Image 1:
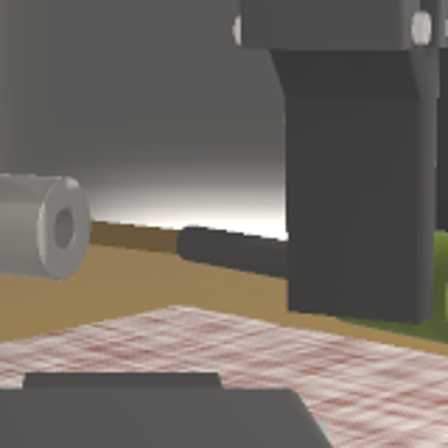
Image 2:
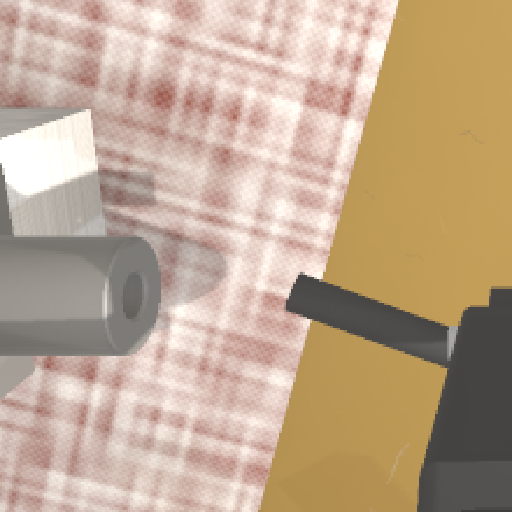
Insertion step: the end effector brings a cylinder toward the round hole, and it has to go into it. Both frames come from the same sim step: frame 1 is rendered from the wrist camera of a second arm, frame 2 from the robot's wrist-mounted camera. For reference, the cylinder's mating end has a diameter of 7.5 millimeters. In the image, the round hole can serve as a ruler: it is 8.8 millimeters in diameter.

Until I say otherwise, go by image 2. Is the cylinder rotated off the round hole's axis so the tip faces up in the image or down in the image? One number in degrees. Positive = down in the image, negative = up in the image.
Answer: -20
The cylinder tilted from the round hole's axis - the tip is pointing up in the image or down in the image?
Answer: up
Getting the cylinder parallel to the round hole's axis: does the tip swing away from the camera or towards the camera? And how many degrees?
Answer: away, 9°
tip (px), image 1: (189, 242)
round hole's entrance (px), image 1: (66, 228)
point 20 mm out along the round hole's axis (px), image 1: (148, 235)
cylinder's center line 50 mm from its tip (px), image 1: (379, 276)
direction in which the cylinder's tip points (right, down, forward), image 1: [-0.63, -0.09, 0.77]
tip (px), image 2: (292, 291)
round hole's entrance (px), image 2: (135, 295)
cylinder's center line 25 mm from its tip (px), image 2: (415, 335)
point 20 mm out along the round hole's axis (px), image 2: (241, 295)
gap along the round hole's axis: 29.4 mm
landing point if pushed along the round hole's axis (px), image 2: (138, 291)
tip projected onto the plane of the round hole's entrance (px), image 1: (67, 233)
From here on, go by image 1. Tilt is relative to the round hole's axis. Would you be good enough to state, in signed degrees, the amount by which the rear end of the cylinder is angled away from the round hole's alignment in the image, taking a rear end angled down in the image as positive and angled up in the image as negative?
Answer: +4°
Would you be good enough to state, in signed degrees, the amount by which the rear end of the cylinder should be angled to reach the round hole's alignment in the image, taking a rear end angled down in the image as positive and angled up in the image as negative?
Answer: -4°
